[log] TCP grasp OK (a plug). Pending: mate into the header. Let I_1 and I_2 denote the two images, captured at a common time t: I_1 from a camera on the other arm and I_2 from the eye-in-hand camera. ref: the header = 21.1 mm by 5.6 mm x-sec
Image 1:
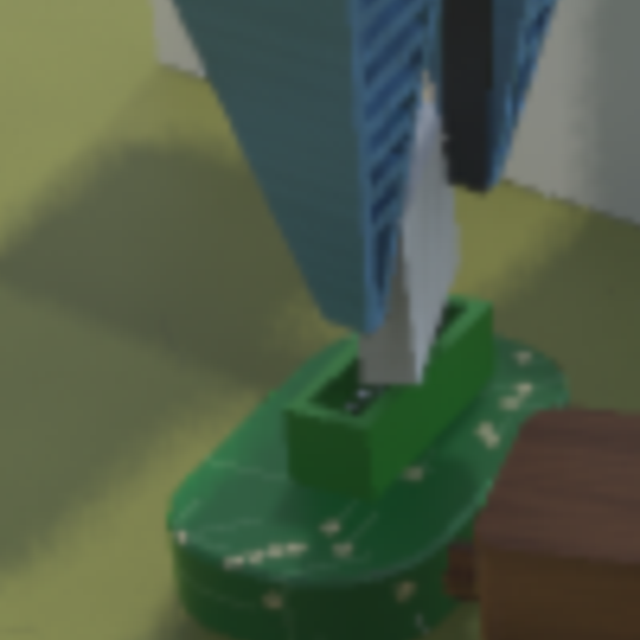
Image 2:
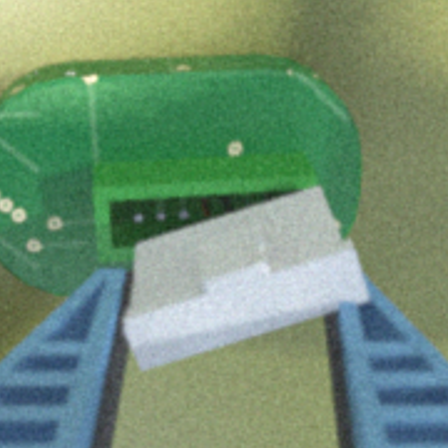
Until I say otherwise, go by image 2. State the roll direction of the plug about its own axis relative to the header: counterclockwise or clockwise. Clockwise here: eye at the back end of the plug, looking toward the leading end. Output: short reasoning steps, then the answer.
Across its leading end, its midline runs from [144, 262] to [325, 205]
Matched to the header, that would run from [138, 237] to [329, 230]
So it's rolled about 17° counterclockwise
Answer: counterclockwise
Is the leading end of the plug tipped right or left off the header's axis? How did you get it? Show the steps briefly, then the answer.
Leading end at [234, 233]
10 mm back along its center line: [240, 275]
If it were straight, that would be at [247, 275]
The difference has a component of 6.3 px left
At about 10.25 px/mm, that's 6.3 / 10.25 = 0.6 mm
Its back end leans asin(0.6 / 10) = 3° that way, so its leading end points right
Answer: right
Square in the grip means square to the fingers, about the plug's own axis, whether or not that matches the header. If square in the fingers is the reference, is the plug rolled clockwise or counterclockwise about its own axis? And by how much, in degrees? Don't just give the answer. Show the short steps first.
Across its leading end, its midline runs from [144, 262] to [325, 205]
Square in the fingers, that would run from [138, 236] to [329, 231]
So it's rolled about 17° counterclockwise
Answer: counterclockwise, 17°
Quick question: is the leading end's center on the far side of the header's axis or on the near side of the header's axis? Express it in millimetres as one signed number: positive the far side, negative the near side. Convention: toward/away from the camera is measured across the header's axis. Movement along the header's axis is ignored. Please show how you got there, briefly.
Image 2: leading end at [234, 233], header at [208, 218]
Image 1: leading end at [412, 322], header at [390, 353]
Let g be the gap along the axis, d the offset away from image 2's camera, and s the offset to the right in image 2
s ≈ 2.3 mm
In image 2 it looks 2.3 mm out along the axis: 0.4 g + 0.92 d - 0.03 s = 2.3
In image 1 it looks 2.7 mm out along the axis: 0.86 g - 0.16 d + 0.48 s = 2.7
Solving: g = 2.2 mm, d = 1.6 mm
Answer: +1.6
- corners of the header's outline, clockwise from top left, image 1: [306, 403], [417, 295], [470, 306], [361, 416]
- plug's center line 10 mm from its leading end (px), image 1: [403, 229]
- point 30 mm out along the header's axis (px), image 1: [369, 55]
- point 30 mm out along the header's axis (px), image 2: [244, 365]
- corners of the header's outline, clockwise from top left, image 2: [108, 200], [303, 189], [303, 236], [111, 248]
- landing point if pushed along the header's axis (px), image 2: [232, 226]
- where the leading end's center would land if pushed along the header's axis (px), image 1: [413, 342]
